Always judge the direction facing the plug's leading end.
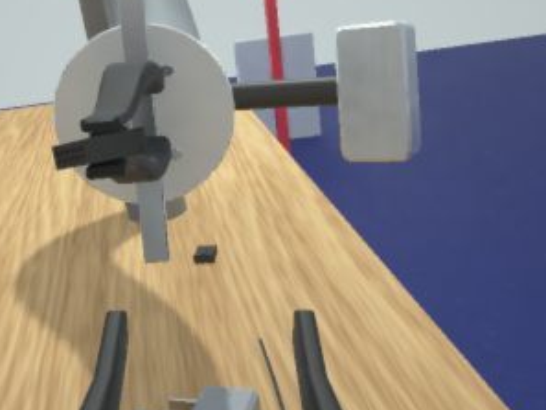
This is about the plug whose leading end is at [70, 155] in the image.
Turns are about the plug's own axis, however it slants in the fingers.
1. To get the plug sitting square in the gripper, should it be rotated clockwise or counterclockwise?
Clockwise
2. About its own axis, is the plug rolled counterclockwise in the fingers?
Yes
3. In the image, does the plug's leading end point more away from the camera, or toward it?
Toward
